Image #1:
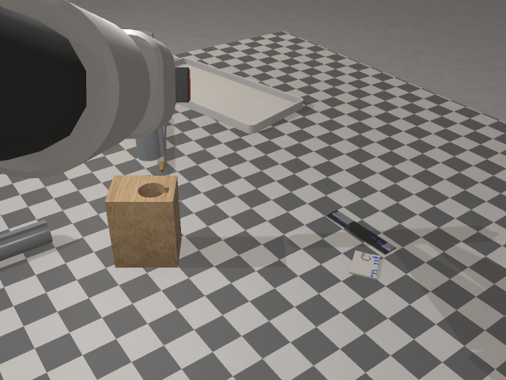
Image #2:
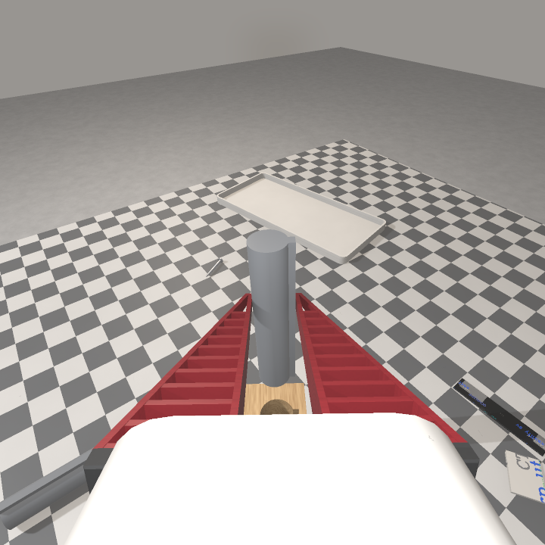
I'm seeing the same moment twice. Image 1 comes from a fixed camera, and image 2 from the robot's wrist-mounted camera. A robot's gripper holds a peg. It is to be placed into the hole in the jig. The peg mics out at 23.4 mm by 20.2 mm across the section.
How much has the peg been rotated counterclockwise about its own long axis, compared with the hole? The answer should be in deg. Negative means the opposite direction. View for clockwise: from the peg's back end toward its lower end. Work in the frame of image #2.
0.0
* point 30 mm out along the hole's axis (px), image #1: [148, 159]
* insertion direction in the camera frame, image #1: [-0.02, 0.83, 0.55]
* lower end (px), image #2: [274, 373]
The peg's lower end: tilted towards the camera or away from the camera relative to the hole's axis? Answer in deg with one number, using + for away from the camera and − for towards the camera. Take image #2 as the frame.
-2.9
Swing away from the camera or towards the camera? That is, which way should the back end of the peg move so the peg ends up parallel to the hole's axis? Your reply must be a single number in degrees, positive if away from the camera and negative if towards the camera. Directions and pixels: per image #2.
-2.9
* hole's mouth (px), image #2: [277, 415]
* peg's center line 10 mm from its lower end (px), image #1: [148, 145]
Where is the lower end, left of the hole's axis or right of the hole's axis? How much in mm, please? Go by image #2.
1.7 mm left
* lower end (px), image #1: [149, 155]
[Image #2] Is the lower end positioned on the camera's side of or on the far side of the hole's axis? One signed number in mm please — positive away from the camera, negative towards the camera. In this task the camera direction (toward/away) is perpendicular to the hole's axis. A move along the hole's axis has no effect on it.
15.4
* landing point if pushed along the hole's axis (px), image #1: [152, 180]
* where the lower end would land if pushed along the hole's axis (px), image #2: [274, 394]
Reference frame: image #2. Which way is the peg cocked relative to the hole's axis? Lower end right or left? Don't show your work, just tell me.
right
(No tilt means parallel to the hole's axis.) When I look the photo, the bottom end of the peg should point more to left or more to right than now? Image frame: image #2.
left
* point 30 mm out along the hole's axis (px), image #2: [277, 391]
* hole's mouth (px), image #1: [151, 190]
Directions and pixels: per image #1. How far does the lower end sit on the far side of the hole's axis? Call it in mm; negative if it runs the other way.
15.4
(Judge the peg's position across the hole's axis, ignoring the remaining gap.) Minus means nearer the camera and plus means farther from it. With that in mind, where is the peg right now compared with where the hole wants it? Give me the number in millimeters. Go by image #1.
+15.4 mm
